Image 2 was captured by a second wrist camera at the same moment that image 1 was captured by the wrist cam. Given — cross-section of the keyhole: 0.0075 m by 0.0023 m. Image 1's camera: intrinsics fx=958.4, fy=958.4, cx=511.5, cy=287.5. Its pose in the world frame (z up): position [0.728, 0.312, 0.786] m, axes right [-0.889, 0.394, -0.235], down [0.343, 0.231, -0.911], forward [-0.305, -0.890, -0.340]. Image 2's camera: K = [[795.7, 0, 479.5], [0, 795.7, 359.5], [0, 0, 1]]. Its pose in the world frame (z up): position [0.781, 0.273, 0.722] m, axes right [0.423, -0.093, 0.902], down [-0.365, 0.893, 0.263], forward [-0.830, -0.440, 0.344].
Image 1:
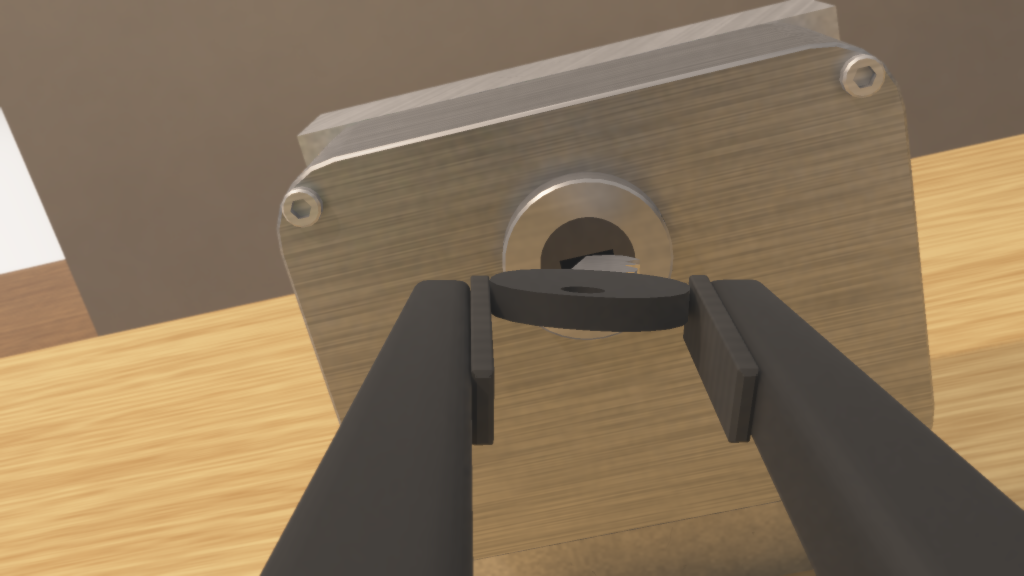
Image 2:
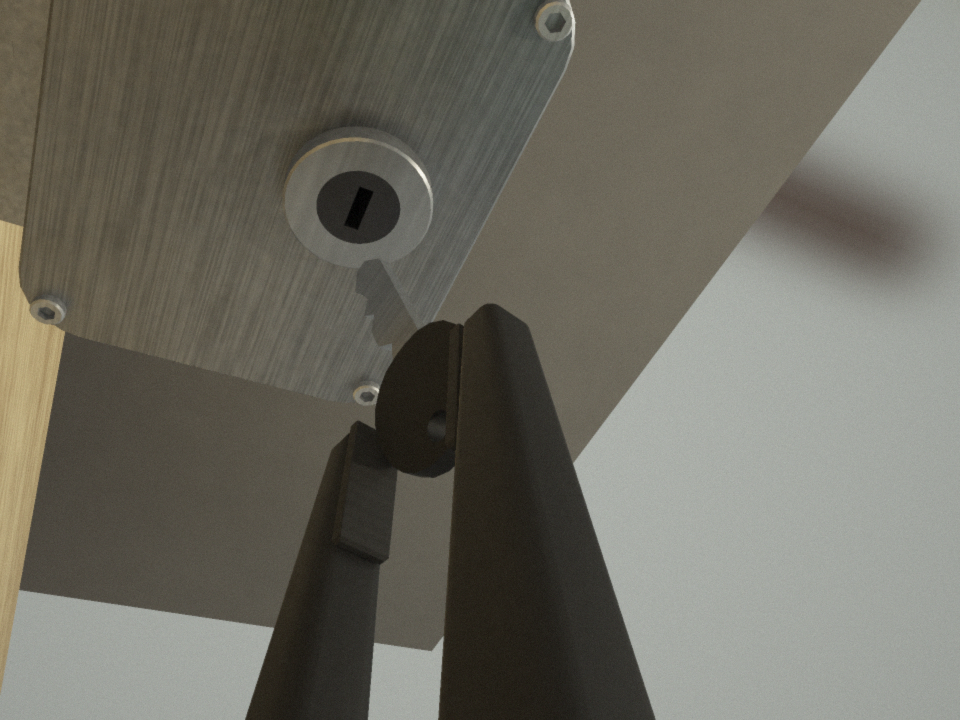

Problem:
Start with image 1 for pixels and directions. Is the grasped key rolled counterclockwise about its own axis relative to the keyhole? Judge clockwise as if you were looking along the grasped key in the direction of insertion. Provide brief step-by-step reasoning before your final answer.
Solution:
Across its tip, its midline runs from (608, 262) to (625, 263)
Matched to the keyhole, that would run from (608, 264) to (625, 261)
So it's rolled about 15° clockwise
=> No

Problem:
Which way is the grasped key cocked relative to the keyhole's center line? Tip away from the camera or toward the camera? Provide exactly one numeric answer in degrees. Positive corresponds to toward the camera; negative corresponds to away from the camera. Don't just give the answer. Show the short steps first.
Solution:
Tip at (616, 263)
30 mm back along its center line: (589, 296)
If it were straight, that would be at (643, 365)
The difference has a component of 73.1 px toward the camera
At about 9.53 px/mm, that's 73.1 / 9.53 = 7.7 mm
Its back end leans asin(7.7 / 30) = 15° that way, so its tip points away from the camera
=> -15

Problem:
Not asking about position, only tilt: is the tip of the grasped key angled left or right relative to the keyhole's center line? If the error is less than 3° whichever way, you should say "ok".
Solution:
Right

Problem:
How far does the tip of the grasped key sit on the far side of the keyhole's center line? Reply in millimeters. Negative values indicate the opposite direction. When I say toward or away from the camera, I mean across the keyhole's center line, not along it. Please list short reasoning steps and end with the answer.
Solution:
Image 1: tip at (616, 263), keyhole at (587, 262)
Image 2: tip at (366, 268), keyhole at (358, 208)
Let g be the gap along the axis, d the offset away from image 1's camera, and s the offset to the right in image 1
s ≈ 3.7 mm
In image 1 it looks 0.7 mm out along the axis: 0.33 g + 0.94 d - 0.04 s = 0.7
In image 2 it looks 8.9 mm out along the axis: 0.51 g - 0.26 d + 0.82 s = 8.9
Solving: g = 10.1 mm, d = -2.7 mm
=> -2.7
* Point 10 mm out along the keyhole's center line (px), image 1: (592, 288)
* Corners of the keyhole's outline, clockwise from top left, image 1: (559, 260), (612, 248), (616, 264), (563, 276)
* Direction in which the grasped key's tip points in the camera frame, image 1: [0.19, -0.13, 0.97]
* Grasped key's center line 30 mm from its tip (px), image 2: (431, 395)
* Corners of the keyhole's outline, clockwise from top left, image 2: (359, 186), (373, 191), (357, 229), (343, 225)
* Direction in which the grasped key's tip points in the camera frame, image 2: [-0.37, -0.61, 0.70]
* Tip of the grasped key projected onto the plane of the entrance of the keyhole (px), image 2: (366, 232)
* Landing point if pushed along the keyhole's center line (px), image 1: (610, 238)

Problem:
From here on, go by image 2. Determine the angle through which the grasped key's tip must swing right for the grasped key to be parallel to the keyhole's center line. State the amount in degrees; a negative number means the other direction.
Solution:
16

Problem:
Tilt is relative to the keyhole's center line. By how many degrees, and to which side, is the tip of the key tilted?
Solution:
16° to the left
